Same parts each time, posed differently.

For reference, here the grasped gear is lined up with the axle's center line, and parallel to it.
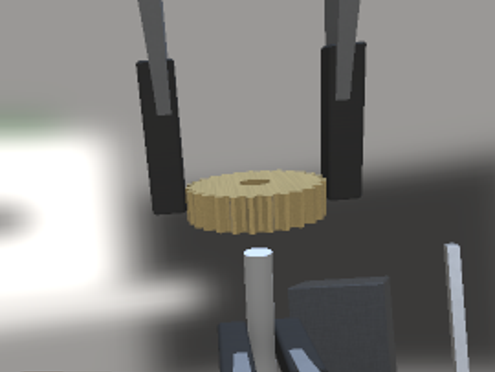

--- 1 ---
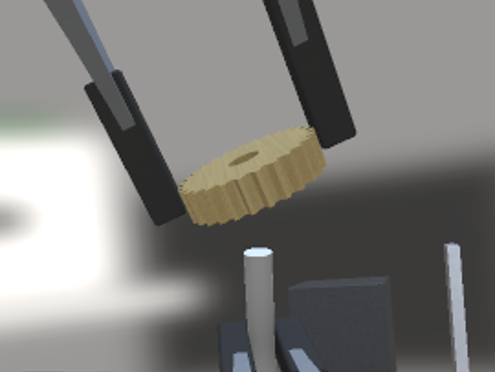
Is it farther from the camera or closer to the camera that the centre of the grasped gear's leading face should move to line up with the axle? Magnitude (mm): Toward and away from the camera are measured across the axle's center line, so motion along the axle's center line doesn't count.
3.8 mm farther

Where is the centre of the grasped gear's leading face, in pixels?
(256, 189)

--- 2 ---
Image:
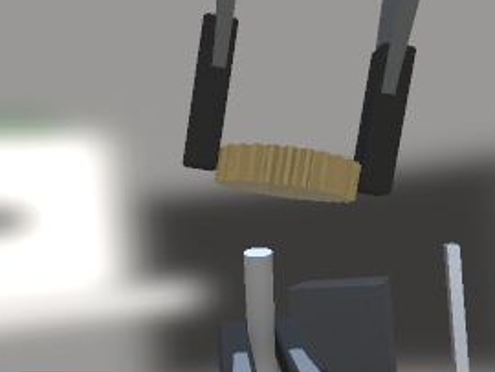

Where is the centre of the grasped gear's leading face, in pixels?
(283, 191)

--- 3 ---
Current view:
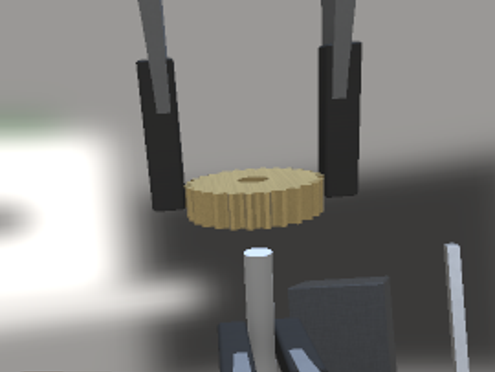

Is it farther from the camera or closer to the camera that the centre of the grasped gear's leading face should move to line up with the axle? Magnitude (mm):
2.5 mm closer

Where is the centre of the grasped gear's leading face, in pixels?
(254, 211)

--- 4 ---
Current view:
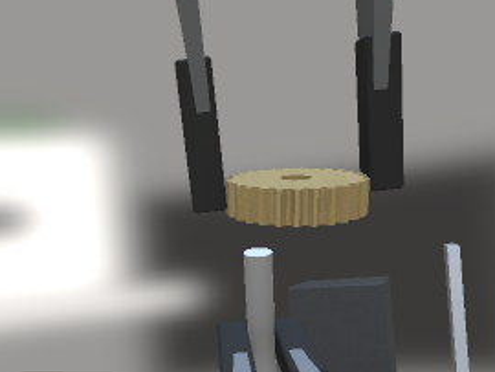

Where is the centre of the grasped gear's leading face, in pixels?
(294, 210)

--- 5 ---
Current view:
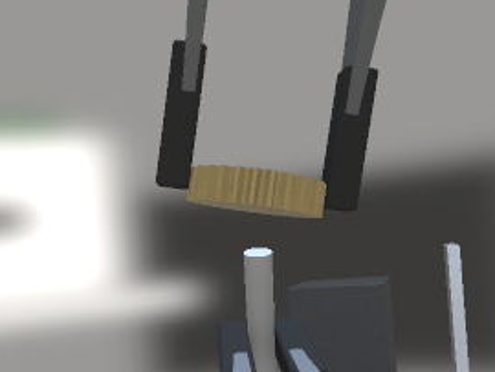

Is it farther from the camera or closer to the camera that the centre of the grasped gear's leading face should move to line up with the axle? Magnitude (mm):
2.9 mm closer

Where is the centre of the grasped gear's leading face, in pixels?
(253, 209)

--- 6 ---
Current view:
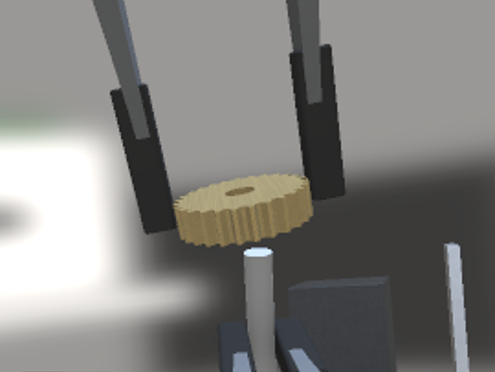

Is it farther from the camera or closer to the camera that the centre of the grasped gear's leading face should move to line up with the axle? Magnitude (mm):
2.0 mm closer

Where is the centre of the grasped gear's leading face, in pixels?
(244, 222)

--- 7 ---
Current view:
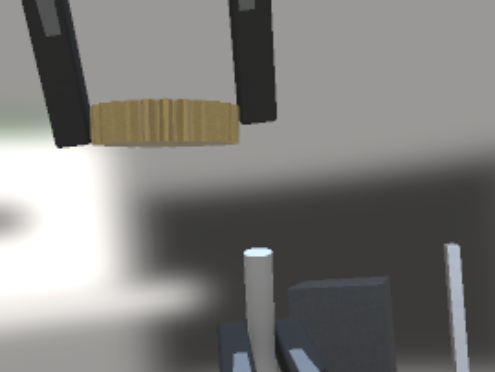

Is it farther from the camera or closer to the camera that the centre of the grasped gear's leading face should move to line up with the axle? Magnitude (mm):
2.7 mm farther

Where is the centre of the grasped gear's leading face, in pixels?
(165, 144)
